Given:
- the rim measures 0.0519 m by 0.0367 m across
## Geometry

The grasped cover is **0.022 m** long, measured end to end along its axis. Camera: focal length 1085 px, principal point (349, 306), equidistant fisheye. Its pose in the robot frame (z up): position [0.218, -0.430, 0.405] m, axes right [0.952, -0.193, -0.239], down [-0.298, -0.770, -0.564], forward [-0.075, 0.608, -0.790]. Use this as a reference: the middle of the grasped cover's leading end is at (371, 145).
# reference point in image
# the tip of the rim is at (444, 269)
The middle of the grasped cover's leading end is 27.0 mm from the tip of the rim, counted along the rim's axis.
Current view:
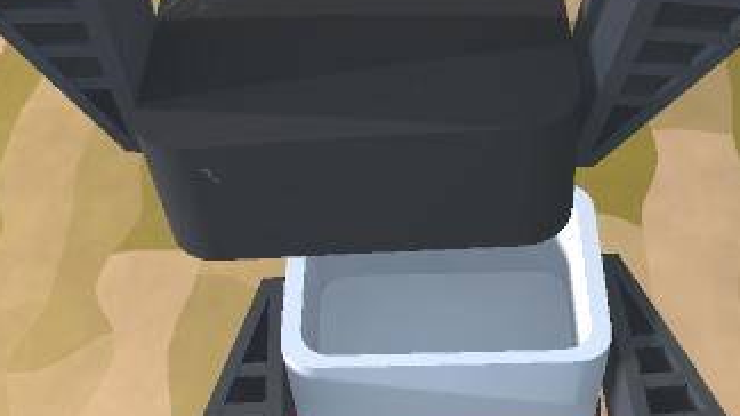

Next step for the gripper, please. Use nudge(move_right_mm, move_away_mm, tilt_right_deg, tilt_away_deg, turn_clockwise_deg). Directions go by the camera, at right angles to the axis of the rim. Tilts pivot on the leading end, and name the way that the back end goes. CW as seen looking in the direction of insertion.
nudge(10.1, -2.5, 2, 0, 0)
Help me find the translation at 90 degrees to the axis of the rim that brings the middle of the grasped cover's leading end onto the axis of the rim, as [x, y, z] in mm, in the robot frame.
[9.3, -4.4, -1.6]
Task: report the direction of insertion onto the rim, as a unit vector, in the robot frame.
[-0.16, 0.03, -0.99]
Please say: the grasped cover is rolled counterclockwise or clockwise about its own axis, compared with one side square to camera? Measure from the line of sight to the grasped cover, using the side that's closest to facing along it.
Clockwise
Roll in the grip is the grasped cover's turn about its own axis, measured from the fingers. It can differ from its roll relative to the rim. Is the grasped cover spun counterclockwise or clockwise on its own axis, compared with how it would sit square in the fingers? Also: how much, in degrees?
0.0 degrees
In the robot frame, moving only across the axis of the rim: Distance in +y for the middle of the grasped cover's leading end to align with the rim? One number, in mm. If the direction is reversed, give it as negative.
-4.4
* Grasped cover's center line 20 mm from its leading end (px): (356, 40)
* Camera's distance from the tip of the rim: 17.6 cm
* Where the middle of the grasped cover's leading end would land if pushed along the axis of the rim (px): (382, 260)
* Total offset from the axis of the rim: 10.4 mm
